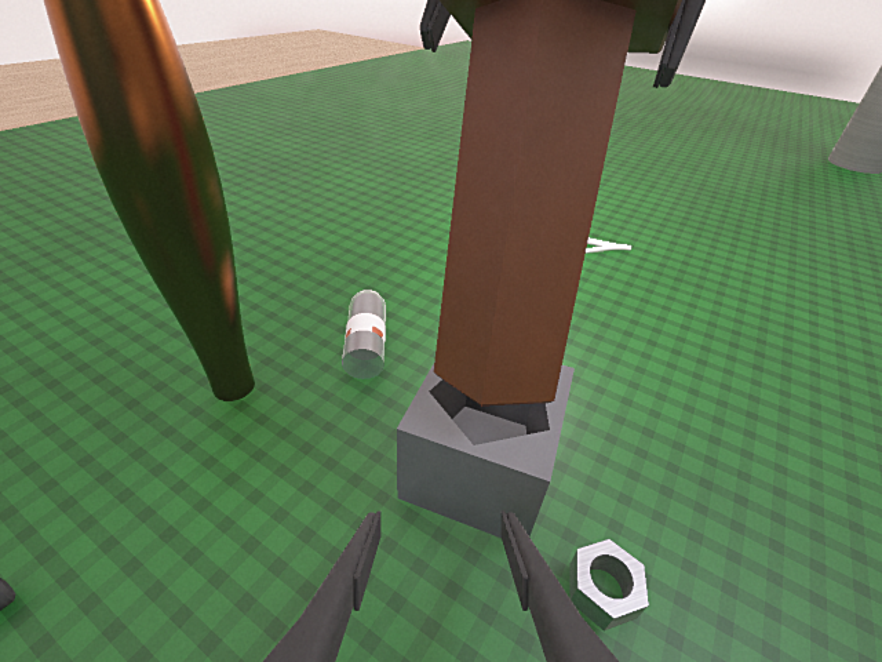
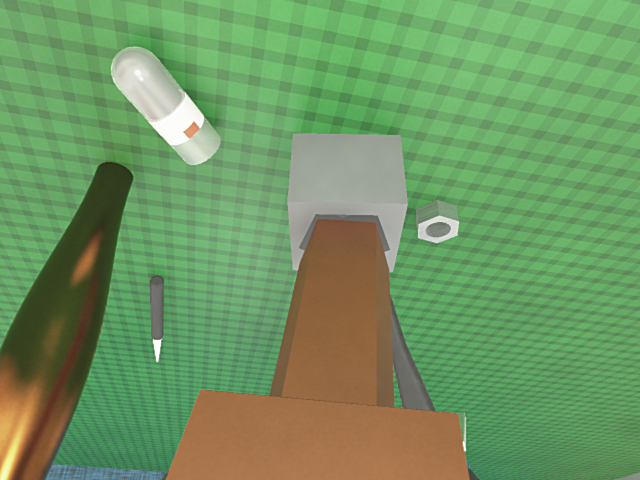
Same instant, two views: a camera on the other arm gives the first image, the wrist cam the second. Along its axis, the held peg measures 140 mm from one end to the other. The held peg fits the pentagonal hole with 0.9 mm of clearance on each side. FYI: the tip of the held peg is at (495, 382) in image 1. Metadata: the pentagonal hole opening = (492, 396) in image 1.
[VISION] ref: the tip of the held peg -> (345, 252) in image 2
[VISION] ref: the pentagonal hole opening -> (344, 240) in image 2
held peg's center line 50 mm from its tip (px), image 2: (336, 338)
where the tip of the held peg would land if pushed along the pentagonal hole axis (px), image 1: (492, 396)
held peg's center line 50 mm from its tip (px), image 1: (522, 216)
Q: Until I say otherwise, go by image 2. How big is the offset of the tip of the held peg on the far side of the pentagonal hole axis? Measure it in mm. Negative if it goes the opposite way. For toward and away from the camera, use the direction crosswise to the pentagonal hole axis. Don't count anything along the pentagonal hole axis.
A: 0.0
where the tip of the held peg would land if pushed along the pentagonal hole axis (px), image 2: (344, 240)
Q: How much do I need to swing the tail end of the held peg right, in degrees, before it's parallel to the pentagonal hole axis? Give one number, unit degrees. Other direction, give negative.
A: 3.2
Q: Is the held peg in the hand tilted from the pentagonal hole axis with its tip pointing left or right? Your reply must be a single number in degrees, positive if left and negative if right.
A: -3.2
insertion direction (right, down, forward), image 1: [-0.06, 0.77, 0.64]
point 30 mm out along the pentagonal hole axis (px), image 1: (506, 322)
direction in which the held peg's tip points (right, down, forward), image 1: [-0.11, 0.94, 0.31]
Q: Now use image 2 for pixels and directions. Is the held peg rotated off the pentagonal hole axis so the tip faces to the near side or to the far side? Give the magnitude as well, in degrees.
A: far side, 21.7°
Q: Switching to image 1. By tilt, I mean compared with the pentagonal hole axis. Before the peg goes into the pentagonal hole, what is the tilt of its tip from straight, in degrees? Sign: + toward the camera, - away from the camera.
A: +21.9°
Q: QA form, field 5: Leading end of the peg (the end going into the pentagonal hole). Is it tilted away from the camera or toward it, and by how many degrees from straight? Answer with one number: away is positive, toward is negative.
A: -21.9°
